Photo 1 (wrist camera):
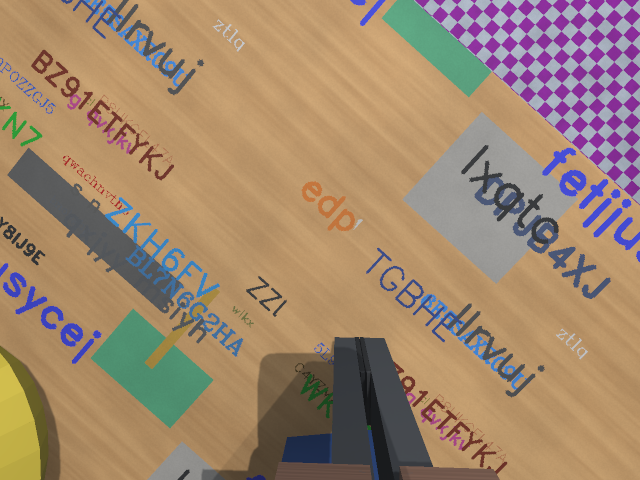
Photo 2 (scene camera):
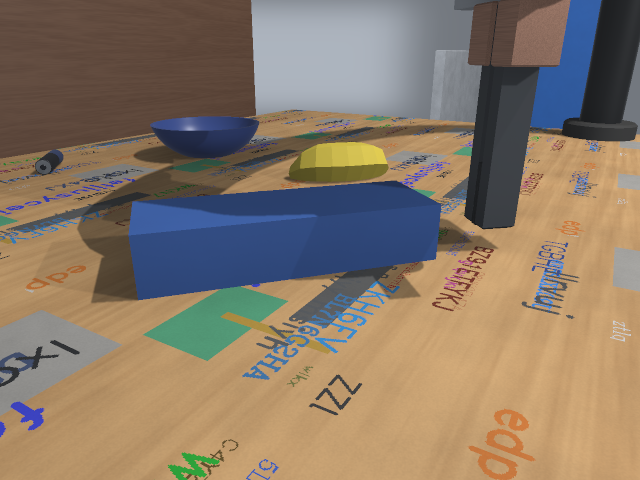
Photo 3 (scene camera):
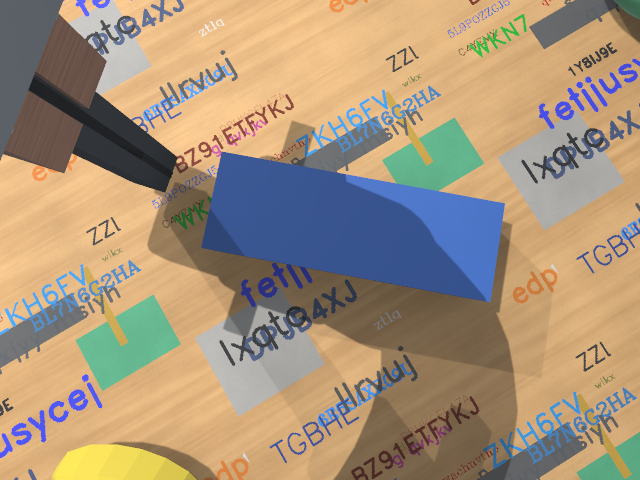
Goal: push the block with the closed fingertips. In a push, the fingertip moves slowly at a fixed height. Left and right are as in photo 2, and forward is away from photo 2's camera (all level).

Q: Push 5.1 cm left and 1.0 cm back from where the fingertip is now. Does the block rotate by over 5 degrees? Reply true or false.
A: false
